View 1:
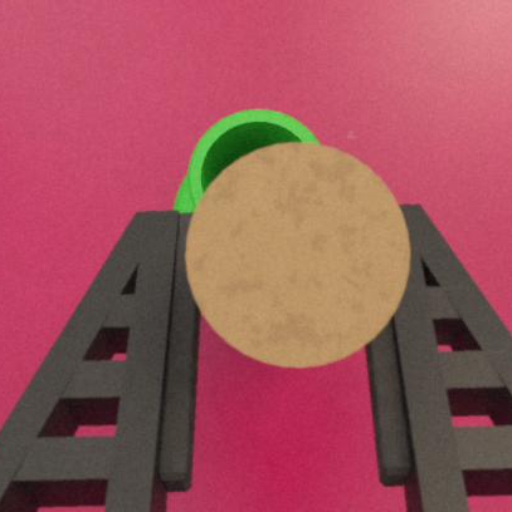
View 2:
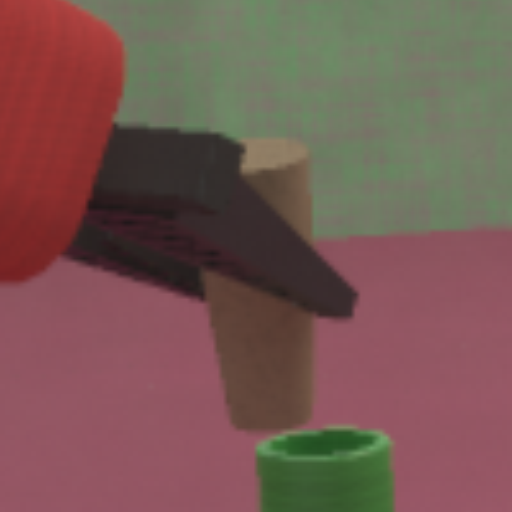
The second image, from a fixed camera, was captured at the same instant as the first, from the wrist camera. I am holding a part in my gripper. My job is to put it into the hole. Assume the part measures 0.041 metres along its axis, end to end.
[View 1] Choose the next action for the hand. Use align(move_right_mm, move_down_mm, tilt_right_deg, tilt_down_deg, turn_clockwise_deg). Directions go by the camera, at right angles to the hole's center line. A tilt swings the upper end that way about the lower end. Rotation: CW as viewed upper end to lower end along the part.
align(-1.4, -11.4, -5, -6, 0)
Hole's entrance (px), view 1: (258, 176)
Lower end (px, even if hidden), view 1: (266, 251)
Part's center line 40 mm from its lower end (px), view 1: (298, 253)
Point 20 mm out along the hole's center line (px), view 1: (252, 142)
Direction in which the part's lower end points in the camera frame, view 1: [-0.08, 0.05, 1.00]
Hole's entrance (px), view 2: (323, 442)
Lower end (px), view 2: (271, 418)
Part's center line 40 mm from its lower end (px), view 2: (249, 158)
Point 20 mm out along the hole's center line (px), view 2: (315, 312)
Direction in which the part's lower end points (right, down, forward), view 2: [0.05, 0.95, 0.32]
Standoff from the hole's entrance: 6.2 mm
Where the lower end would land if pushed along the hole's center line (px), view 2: (274, 459)
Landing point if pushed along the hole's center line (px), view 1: (267, 255)
